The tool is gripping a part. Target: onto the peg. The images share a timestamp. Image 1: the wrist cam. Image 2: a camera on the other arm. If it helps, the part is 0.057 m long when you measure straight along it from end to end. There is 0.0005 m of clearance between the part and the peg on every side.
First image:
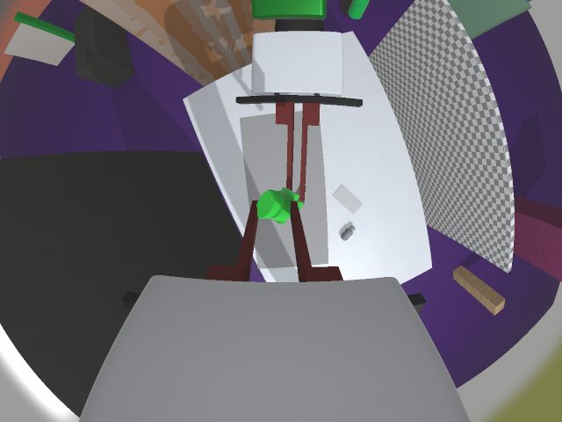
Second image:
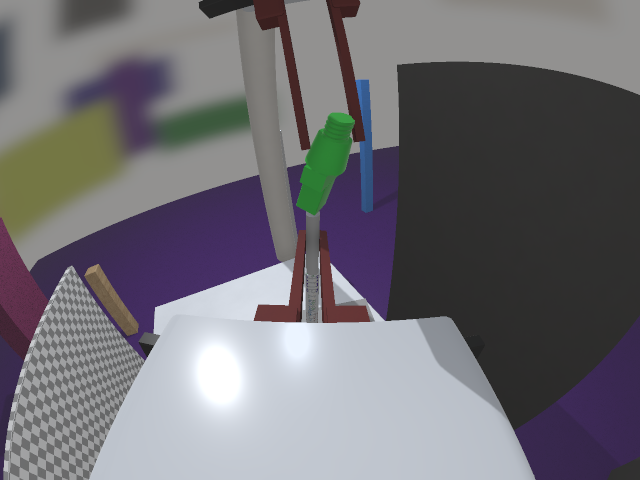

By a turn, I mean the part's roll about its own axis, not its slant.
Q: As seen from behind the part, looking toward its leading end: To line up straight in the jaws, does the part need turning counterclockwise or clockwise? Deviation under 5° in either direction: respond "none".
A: counterclockwise

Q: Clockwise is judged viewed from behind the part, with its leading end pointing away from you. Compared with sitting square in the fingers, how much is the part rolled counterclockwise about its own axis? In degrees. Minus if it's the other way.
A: -30.0

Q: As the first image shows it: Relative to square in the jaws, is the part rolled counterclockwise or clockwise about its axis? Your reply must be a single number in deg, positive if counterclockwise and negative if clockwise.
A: -30.0
